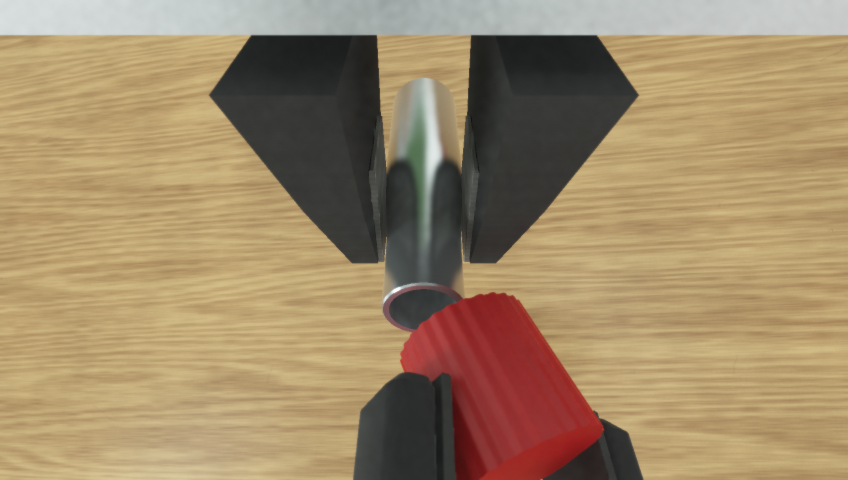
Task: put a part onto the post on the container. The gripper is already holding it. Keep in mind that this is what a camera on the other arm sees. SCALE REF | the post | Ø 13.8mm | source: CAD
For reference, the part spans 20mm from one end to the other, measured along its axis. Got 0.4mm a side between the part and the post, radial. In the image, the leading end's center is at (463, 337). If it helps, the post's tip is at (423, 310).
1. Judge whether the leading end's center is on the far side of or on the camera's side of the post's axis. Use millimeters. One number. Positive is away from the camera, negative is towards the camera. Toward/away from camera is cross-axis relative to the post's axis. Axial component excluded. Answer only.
-0.4
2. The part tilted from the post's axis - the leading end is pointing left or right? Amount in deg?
21 degrees left
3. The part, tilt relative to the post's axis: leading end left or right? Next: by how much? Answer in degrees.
21 degrees left
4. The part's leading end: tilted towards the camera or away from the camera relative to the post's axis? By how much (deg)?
2 degrees towards
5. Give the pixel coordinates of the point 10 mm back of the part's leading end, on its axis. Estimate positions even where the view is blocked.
(493, 396)
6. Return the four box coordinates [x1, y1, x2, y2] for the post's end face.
[381, 284, 465, 334]
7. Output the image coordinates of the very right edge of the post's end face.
(466, 309)
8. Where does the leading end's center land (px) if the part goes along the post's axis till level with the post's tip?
(461, 308)
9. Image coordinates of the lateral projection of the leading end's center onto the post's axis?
(423, 339)
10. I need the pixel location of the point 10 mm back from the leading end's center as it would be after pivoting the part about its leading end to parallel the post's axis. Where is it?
(467, 400)
